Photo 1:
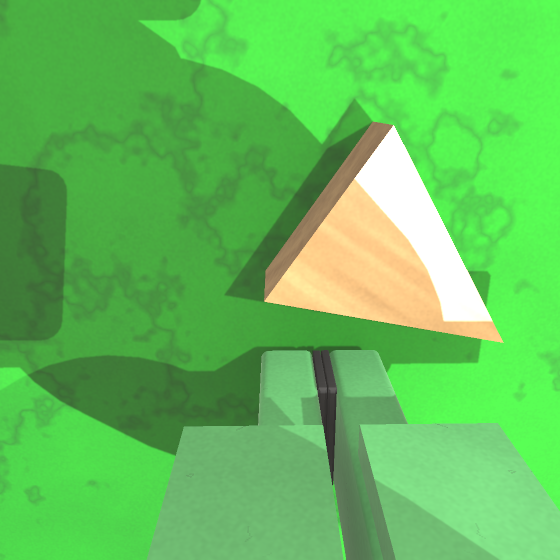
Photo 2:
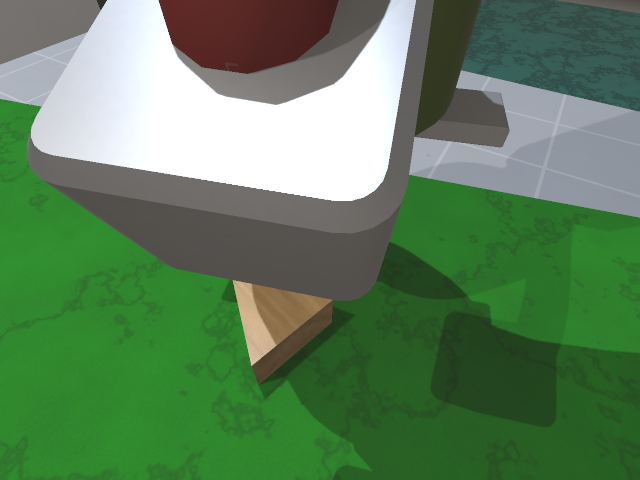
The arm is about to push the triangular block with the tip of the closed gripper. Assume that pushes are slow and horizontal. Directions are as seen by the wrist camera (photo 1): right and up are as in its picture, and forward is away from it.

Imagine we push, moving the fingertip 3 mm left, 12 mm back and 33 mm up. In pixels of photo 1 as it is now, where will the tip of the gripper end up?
(310, 249)

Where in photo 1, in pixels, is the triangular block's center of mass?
(378, 248)

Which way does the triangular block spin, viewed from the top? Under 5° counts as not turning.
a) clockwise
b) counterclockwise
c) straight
a
